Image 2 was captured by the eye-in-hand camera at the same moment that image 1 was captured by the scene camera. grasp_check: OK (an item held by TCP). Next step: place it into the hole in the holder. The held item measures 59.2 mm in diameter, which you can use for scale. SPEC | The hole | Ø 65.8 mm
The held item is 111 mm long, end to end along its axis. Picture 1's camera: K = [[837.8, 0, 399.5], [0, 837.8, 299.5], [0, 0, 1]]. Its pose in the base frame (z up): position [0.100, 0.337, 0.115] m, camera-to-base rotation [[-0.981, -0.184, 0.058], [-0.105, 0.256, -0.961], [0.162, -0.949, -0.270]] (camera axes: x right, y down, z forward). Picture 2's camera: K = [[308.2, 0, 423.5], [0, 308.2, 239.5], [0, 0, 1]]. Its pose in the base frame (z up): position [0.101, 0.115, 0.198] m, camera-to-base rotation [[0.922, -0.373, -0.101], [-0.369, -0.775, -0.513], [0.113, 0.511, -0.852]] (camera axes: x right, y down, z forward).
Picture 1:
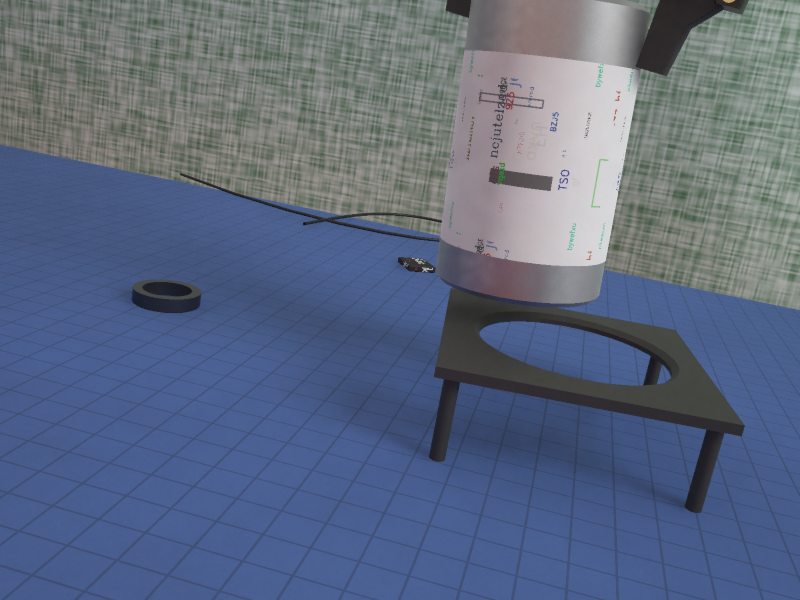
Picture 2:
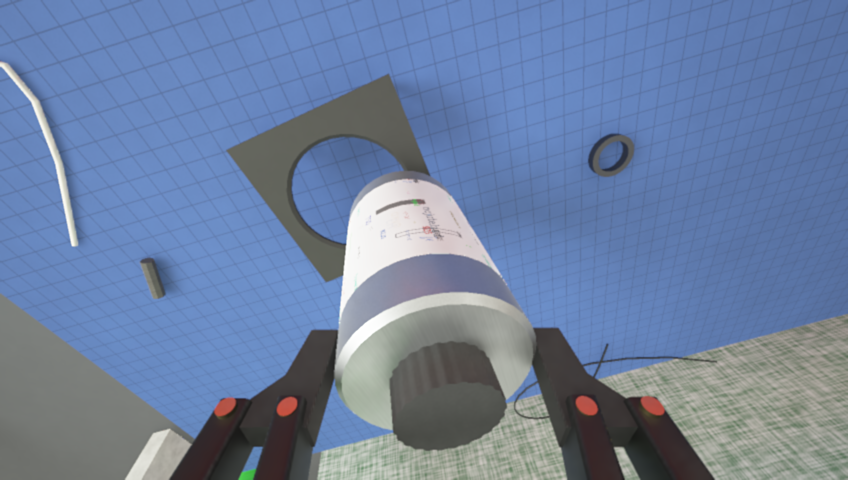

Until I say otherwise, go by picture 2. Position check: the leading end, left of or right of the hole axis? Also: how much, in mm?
29 mm right
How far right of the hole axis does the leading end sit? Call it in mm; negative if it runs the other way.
29
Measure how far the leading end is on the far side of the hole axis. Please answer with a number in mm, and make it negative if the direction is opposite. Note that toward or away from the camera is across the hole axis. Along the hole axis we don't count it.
7
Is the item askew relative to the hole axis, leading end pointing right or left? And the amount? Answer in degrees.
3° left
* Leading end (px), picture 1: (515, 285)
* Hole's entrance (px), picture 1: (575, 344)
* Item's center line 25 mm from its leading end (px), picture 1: (526, 217)
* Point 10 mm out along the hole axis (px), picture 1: (581, 316)
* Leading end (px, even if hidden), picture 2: (404, 221)
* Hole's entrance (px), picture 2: (352, 197)
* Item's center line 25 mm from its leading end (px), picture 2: (409, 244)
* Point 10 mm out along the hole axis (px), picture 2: (350, 205)
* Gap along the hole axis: 12 mm
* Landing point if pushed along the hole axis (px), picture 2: (403, 212)
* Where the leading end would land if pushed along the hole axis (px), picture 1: (509, 316)
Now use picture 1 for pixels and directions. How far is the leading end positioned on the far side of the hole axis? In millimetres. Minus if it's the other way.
17
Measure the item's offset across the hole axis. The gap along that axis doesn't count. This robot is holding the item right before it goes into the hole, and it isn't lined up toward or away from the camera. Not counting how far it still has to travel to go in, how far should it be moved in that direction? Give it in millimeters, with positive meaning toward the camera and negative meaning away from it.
+17 mm
